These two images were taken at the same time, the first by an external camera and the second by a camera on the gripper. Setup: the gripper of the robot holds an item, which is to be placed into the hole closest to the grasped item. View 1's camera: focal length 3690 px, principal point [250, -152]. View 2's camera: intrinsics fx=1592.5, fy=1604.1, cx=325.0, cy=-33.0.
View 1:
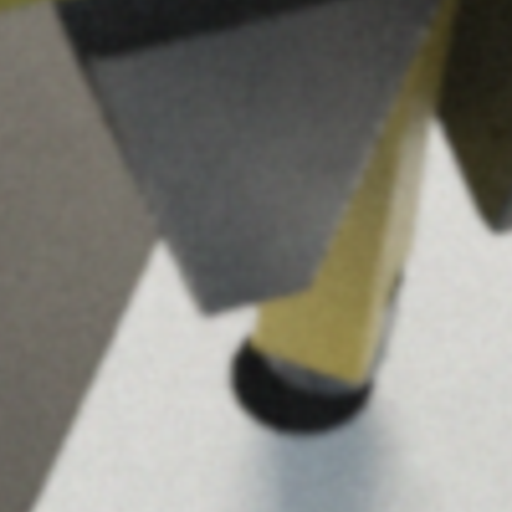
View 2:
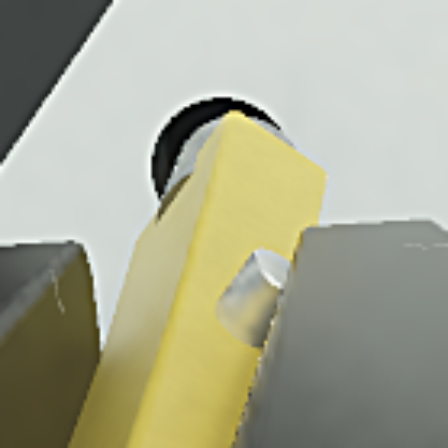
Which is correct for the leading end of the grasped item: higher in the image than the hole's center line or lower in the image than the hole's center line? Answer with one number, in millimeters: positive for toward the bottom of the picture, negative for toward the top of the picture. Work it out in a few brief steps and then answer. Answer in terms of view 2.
Tip at [240, 173], hole at [222, 168]
Gap along the axis ≈ 2.6 mm
Pushed straight in, it lands at [245, 164]
Its miss has a component of 4.2 px toward the top of the picture
Scale that way ≈ 16.32 px/mm
Offset = 4.2 / 16.32 = 0.3 mm
Answer: -0.3

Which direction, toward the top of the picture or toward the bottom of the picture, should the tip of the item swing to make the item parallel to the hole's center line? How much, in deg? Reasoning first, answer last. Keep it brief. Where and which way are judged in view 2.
Tip at [240, 173]
30 mm back along its center line: [174, 434]
If it were straight, that would be at [159, 327]
The difference has a component of 110.2 px toward the bottom of the picture
At about 24.17 px/mm, that's 110.2 / 24.17 = 4.6 mm
Its back end leans asin(4.6 / 30) = 9° that way, so its tip points toward the top of the picture
Answer: down, 9°

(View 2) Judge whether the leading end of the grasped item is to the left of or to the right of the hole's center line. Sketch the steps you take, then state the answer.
Tip at [240, 173], hole at [222, 168]
Gap along the axis ≈ 2.6 mm
Pushed straight in, it lands at [245, 164]
Its miss has a component of 23.3 px right
Scale that way ≈ 16.33 px/mm
Offset = 23.3 / 16.33 = 1.4 mm
Answer: right

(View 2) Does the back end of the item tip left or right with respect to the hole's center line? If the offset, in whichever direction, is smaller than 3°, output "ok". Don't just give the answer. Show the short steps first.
Tip at [240, 173]
30 mm back along its center line: [174, 434]
If it were straight, that would be at [159, 327]
The difference has a component of 12.7 px right
At about 24.39 px/mm, that's 12.7 / 24.39 = 0.5 mm
Its back end leans asin(0.5 / 30) = 1° that way, so its tip points left
Answer: ok
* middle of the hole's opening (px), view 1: [301, 375]
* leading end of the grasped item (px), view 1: [324, 339]
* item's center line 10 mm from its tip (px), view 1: [339, 255]
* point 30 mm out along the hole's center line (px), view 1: [311, 40]
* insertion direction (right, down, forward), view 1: [-0.01, 0.69, 0.72]
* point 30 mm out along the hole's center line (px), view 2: [136, 313]
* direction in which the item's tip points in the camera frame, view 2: [0.04, -0.23, 0.97]
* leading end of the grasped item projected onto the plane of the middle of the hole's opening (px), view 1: [323, 366]

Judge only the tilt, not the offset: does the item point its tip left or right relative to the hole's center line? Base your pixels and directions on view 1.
left
